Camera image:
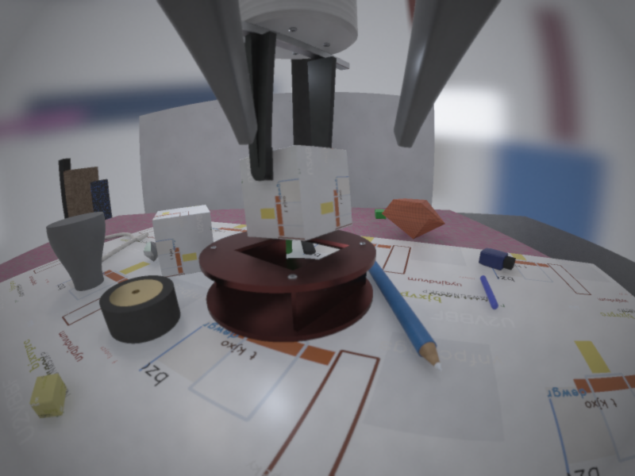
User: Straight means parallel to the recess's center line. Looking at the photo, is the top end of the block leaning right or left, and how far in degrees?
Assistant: Left, 4°
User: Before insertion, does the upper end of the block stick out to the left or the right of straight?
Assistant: left
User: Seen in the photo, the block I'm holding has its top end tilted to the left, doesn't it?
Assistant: Yes
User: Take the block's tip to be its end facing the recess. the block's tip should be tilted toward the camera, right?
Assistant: no
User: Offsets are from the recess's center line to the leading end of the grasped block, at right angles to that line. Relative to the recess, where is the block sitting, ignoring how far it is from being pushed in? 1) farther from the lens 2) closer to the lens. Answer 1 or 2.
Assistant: 1
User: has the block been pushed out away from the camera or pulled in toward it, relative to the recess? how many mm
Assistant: pushed out away from the camera, 5.8 mm
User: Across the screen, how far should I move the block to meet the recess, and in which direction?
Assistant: 6.5 mm to the left
